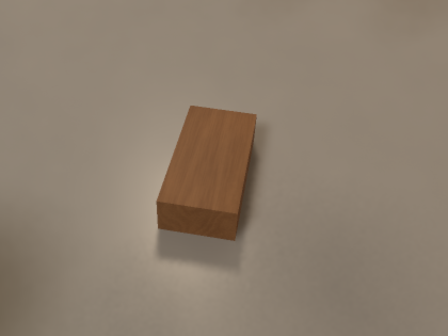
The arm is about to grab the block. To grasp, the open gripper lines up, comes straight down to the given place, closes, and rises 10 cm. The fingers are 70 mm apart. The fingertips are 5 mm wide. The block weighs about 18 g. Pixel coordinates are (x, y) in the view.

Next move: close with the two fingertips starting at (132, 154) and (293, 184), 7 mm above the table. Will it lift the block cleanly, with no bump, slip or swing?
Yes
